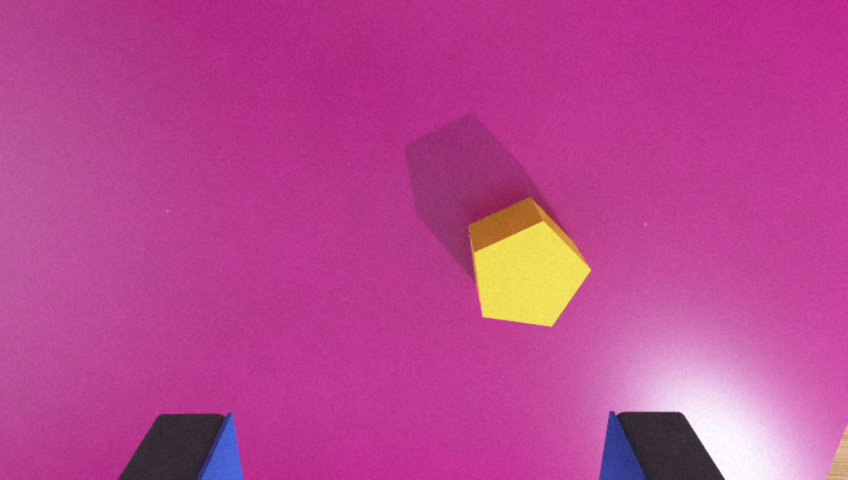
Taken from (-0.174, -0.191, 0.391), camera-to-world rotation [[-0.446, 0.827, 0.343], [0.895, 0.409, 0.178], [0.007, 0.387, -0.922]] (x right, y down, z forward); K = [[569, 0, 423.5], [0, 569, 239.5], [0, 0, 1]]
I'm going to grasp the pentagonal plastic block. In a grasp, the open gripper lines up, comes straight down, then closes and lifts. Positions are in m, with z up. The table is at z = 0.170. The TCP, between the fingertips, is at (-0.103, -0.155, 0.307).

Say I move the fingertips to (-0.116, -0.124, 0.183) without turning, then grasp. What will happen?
It's held firmly, and lifts cleanly.

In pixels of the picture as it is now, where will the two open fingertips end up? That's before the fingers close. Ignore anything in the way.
(418, 227) and (594, 226)

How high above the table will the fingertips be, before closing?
0.013 m

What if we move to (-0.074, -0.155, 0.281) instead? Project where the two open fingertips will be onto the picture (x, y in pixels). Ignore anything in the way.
(230, 461) and (505, 459)

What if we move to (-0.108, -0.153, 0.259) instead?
(306, 312) and (566, 311)
